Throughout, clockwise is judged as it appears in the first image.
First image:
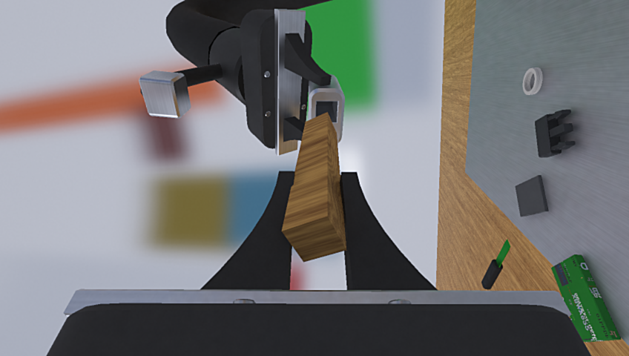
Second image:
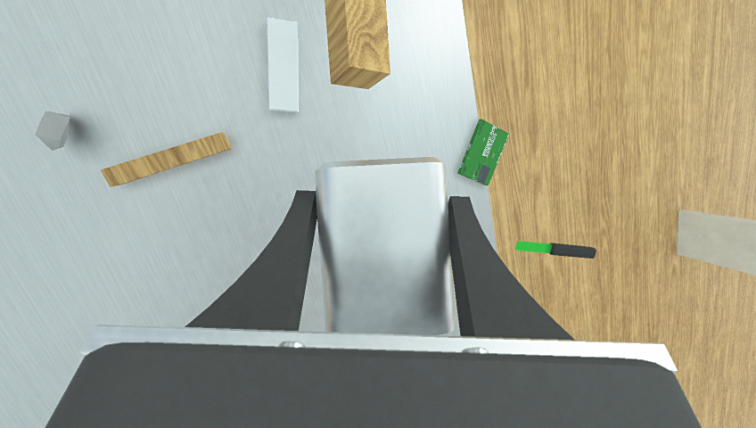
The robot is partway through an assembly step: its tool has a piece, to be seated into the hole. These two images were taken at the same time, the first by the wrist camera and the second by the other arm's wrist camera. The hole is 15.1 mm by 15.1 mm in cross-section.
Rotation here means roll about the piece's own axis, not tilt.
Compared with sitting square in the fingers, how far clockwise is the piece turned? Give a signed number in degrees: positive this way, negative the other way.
-26
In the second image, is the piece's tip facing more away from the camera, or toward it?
Toward
